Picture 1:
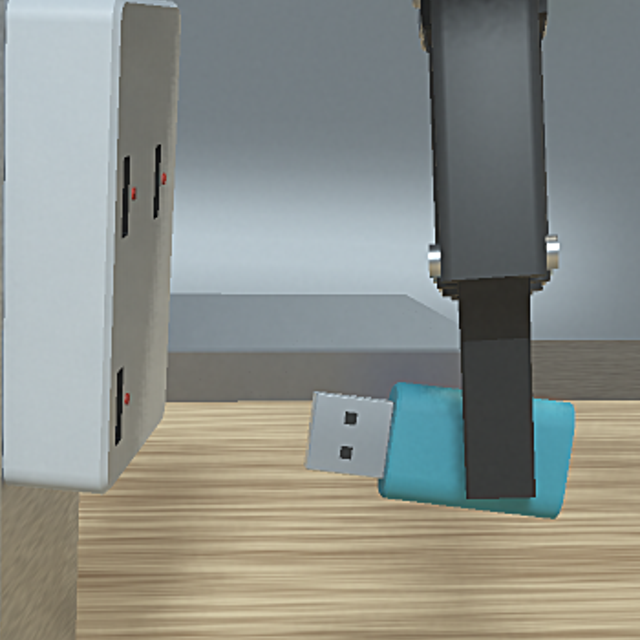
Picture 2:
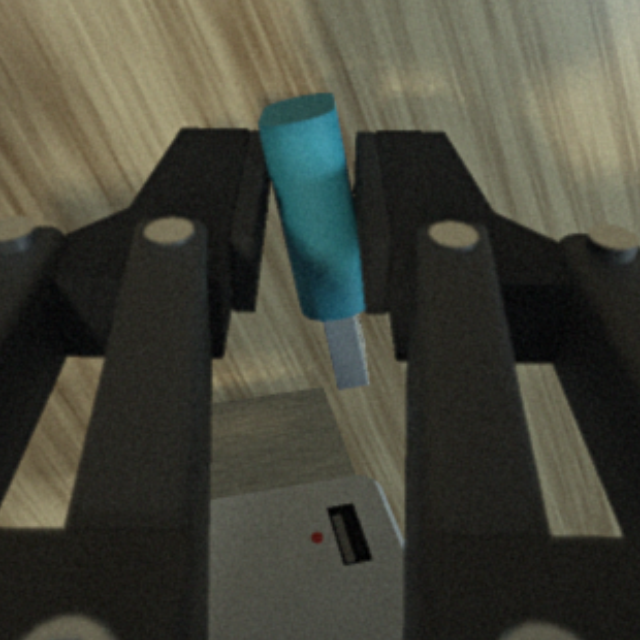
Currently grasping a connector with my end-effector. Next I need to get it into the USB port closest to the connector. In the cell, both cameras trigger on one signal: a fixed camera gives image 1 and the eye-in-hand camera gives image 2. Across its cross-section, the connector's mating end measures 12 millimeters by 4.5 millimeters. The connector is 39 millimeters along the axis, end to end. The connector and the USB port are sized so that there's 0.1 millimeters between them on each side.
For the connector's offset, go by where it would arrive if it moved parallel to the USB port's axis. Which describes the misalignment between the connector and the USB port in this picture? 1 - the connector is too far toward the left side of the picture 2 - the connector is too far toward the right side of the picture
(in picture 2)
2
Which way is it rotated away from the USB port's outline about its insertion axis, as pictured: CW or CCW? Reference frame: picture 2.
CW
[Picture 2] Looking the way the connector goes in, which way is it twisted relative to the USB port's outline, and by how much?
Clockwise, 12°
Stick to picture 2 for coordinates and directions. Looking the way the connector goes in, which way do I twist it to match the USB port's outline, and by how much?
Counterclockwise, 12°
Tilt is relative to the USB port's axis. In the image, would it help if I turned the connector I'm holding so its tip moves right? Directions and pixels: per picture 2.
No
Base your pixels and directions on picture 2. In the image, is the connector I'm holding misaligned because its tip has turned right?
Yes
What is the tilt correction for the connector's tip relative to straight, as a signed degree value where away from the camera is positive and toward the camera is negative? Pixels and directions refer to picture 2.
+2°
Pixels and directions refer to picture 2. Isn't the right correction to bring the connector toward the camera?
Yes
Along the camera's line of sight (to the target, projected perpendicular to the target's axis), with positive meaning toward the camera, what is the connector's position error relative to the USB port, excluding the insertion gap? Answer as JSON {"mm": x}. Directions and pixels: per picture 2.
{"mm": -1.2}
